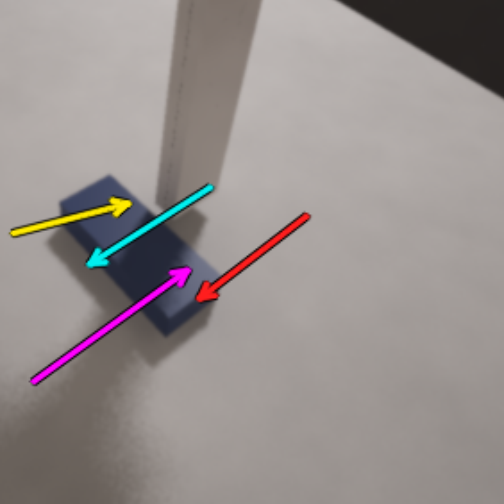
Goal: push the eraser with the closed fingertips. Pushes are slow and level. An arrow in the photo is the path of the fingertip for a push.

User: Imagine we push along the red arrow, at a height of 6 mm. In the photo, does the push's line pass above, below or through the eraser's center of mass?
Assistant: Below it

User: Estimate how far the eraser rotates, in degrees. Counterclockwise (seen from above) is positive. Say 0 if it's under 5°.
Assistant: -26
